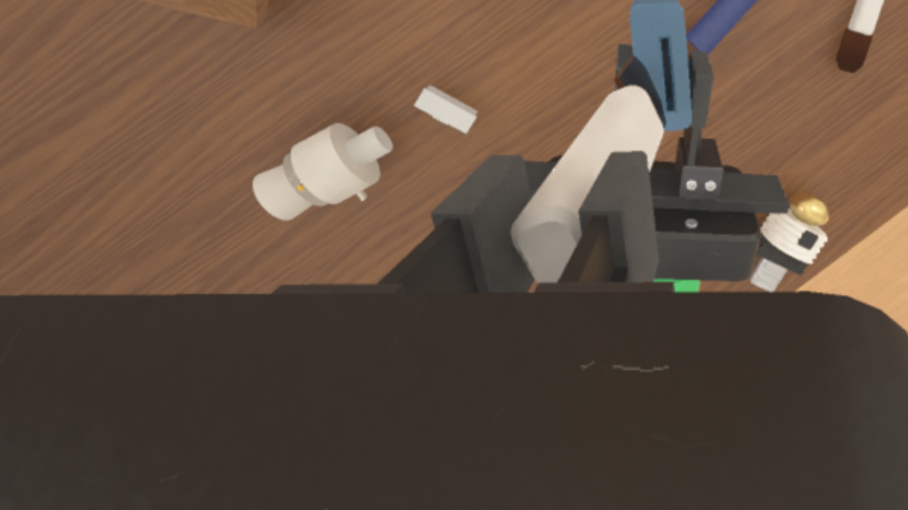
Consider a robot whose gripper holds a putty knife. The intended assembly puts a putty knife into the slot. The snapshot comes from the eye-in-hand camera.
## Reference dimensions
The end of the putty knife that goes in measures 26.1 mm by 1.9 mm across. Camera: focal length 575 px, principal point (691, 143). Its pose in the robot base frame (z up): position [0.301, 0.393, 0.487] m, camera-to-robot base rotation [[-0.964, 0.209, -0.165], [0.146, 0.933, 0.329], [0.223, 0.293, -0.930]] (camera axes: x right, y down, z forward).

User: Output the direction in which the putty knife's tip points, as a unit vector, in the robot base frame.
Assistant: [-0.32, -0.04, -0.95]
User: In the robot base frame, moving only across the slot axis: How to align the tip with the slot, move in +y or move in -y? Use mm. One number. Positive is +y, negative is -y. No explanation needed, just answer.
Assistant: -2
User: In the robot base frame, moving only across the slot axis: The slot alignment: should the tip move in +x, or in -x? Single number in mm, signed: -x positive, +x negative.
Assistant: 6
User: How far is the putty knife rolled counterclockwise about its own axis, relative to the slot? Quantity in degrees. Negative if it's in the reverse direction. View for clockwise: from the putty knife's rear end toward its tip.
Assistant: 19
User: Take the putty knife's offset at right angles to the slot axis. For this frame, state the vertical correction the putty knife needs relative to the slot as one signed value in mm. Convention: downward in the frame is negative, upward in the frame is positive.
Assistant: +3 mm
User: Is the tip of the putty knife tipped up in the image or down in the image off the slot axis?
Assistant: up
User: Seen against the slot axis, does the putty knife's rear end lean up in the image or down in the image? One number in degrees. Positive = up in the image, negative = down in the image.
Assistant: -3
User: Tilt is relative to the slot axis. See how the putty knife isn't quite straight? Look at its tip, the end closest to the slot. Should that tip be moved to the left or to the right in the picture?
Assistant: Left
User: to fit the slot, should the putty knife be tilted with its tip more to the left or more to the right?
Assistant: left
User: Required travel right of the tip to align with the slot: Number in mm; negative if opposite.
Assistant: 6
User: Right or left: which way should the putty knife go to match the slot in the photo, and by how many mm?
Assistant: Right, 6 mm
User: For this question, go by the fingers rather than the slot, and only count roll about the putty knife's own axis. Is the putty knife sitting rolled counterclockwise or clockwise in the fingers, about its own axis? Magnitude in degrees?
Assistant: counterclockwise, 19°
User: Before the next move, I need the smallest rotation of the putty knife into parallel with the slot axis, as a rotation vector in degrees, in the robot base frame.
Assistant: [2, -10, 0]
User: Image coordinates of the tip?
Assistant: (652, 84)
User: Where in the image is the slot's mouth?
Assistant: (667, 76)
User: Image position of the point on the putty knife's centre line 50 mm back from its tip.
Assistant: (625, 134)
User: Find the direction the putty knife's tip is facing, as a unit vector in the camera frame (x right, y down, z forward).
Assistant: [0.09, -0.38, 0.92]
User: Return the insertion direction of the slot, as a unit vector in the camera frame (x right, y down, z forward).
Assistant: [-0.08, -0.32, 0.94]
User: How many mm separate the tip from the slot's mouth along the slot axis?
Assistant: Unclear when looking along the axis: about 0 to 16 mm. A look from the side would help.
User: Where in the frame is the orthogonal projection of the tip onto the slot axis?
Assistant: (667, 76)
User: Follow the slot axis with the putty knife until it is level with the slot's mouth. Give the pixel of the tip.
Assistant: (652, 84)
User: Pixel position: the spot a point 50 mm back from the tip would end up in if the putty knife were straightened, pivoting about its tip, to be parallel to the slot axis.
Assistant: (655, 124)
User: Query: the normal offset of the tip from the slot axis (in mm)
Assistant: 6 mm
